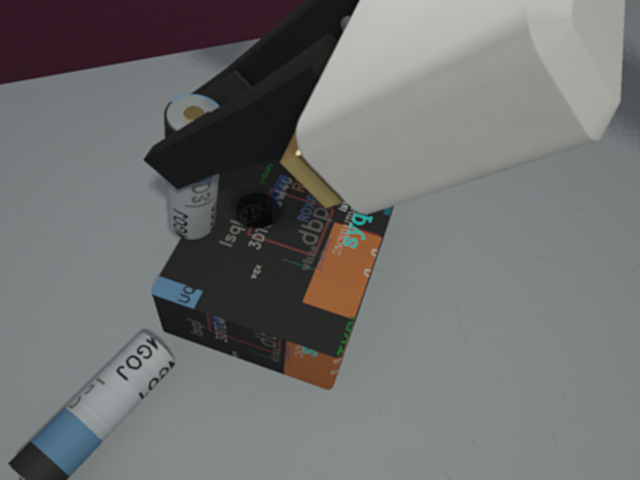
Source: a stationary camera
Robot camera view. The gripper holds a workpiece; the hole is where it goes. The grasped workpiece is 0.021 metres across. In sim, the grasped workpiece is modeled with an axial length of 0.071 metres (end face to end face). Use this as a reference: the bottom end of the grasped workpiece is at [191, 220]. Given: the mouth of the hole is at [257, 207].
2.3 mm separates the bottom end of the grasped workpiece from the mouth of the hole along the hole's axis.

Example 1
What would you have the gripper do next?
Swing the workpiece's back end 6° to the left and 4° further from the camera, pivoting on its lower end. Move the workpiece 30.6 mm to the right and 6.4 mm further from the camera. Then guide it straight in.
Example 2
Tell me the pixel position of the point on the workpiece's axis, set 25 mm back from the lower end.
[192, 188]
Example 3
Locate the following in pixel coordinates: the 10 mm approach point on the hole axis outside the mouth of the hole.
[257, 194]
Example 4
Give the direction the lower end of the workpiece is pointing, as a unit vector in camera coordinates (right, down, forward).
[-0.19, 0.51, 0.84]
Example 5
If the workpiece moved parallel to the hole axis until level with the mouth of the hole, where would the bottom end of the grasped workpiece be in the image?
[192, 222]
